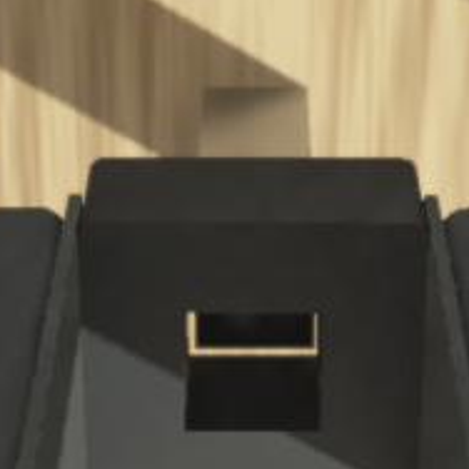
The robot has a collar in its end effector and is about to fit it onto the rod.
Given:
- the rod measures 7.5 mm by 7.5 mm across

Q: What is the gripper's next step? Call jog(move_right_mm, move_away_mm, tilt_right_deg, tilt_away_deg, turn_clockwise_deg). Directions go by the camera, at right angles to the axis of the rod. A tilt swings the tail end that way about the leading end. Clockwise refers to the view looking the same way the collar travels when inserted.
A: jog(0.1, 0.0, 0, 0, 0)
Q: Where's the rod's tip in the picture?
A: (255, 297)
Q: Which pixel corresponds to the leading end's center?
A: (252, 298)
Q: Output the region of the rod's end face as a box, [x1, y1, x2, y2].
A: [193, 243, 316, 349]
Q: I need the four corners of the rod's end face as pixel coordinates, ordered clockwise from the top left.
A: (193, 243), (316, 243), (315, 349), (194, 349)
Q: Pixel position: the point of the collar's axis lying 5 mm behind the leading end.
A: (252, 340)
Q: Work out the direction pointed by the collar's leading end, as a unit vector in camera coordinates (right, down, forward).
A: [0.00, -0.42, 0.91]
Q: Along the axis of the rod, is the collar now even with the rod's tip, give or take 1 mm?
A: Yes
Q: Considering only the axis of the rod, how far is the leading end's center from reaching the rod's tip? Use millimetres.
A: 0.2 mm
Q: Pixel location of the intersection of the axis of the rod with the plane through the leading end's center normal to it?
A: (255, 298)
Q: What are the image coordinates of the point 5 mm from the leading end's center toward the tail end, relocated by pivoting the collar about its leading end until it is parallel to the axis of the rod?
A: (252, 340)
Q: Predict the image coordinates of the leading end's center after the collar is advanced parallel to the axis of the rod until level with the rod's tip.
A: (252, 297)
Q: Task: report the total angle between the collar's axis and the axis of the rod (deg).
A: 0°
